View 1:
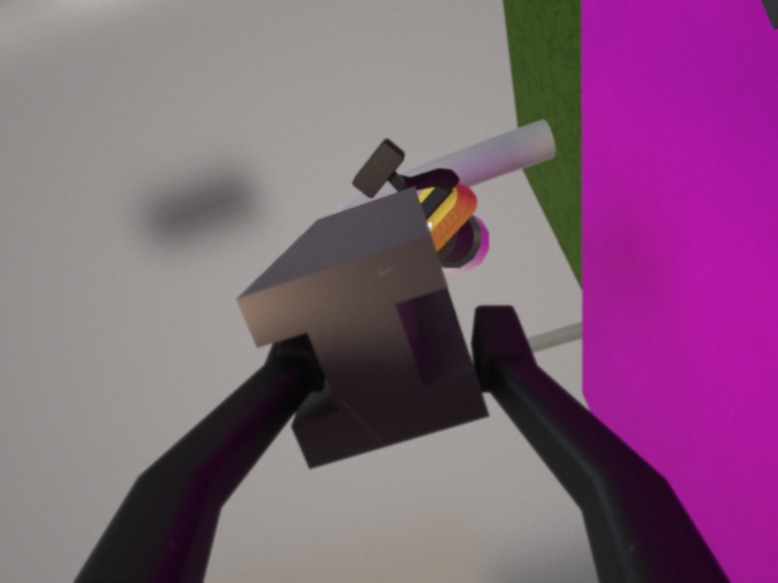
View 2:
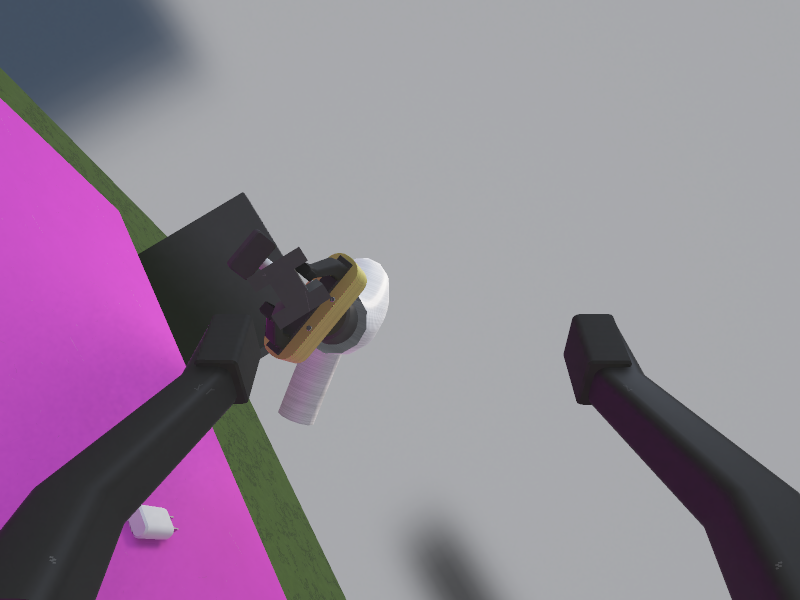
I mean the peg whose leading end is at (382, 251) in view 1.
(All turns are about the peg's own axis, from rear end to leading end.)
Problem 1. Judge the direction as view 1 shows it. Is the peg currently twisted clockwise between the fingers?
no
